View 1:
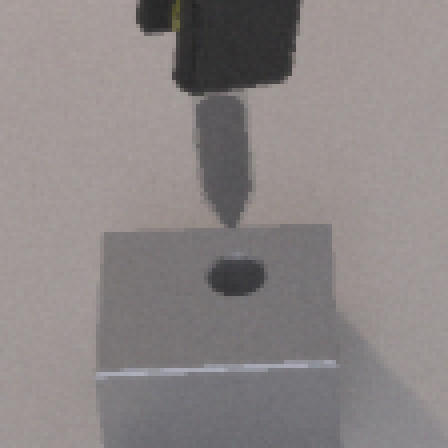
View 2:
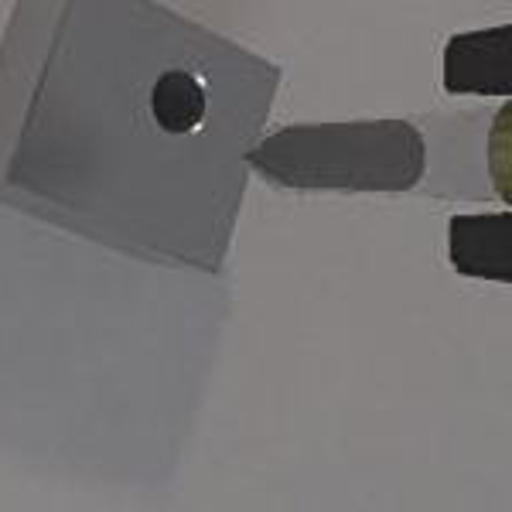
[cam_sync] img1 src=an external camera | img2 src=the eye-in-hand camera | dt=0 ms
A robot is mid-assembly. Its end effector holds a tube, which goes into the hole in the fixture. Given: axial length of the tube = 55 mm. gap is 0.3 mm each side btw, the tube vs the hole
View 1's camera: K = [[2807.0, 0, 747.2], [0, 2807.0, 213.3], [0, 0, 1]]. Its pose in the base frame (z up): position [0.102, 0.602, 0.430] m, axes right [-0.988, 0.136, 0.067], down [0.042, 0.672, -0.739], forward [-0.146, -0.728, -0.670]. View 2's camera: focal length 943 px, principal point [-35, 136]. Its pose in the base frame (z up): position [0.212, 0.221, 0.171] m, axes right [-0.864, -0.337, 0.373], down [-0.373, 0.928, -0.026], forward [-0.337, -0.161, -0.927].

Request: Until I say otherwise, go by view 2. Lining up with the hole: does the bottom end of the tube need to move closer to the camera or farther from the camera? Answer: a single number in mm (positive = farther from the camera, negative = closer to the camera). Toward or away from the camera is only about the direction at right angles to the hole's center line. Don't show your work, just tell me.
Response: +4.5

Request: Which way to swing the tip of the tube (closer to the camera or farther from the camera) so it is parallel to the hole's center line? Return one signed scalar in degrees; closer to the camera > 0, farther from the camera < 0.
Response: +1
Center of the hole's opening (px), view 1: [236, 274]
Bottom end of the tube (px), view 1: [231, 227]
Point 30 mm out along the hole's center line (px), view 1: [228, 165]
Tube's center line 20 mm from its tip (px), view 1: [224, 151]
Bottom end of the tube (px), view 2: [247, 157]
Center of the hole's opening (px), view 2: [181, 101]
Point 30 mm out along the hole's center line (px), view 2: [294, 89]
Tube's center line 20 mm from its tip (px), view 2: [339, 156]
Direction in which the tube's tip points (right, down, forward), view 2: [-0.36, 0.03, 0.93]
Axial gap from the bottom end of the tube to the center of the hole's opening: 23.4 mm
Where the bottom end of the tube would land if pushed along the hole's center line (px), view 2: [163, 158]
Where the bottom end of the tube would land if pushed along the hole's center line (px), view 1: [237, 312]
